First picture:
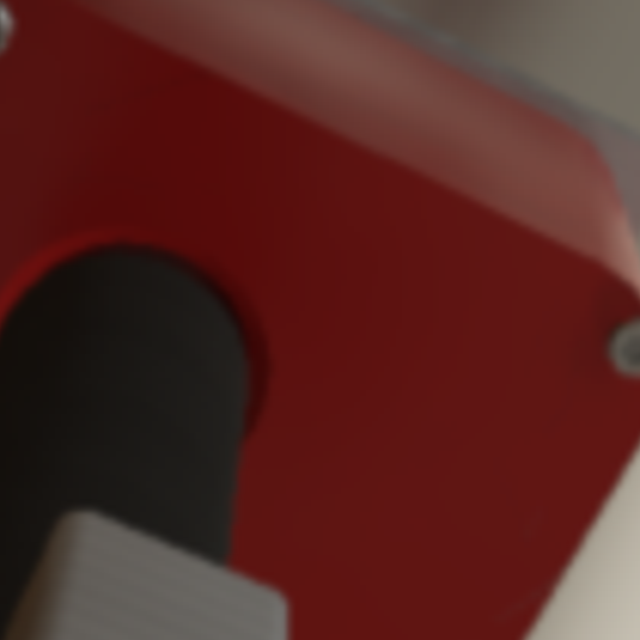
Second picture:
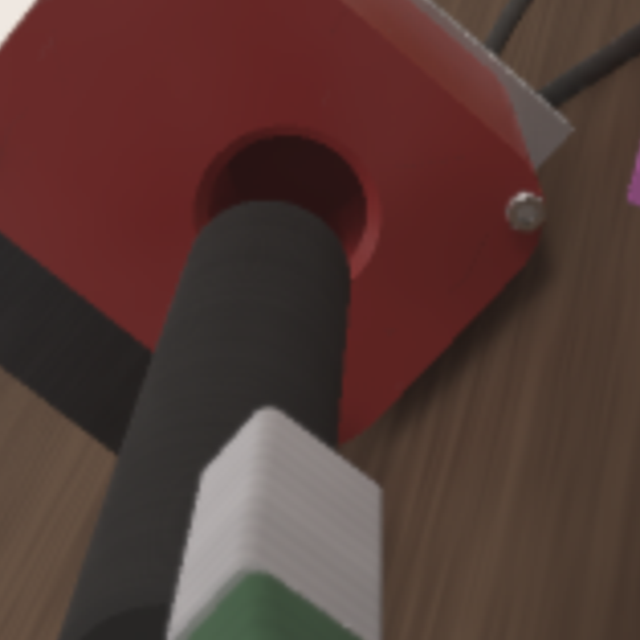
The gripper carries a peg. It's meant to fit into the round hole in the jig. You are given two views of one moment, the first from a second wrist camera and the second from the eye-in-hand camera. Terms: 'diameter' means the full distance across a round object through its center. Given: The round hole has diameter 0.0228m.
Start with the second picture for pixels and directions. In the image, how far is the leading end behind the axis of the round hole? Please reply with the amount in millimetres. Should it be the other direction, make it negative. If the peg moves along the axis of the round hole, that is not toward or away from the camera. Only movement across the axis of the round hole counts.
4.2
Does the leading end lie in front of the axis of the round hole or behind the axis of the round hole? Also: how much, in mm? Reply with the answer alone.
Behind, 4.2 mm
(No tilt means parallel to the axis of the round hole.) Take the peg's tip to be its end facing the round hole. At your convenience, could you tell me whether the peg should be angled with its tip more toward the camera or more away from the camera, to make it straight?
Away
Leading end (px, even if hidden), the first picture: (119, 374)
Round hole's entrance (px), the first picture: (126, 365)
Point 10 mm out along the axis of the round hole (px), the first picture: (116, 404)
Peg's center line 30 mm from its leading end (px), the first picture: (87, 501)
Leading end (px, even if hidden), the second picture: (268, 276)
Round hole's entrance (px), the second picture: (286, 216)
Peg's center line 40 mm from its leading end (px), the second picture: (240, 408)
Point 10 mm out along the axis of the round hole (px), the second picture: (283, 239)
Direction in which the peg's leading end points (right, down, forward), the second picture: [0.00, -0.42, 0.91]
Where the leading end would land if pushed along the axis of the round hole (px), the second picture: (274, 243)
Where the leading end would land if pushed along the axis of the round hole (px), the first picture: (133, 321)
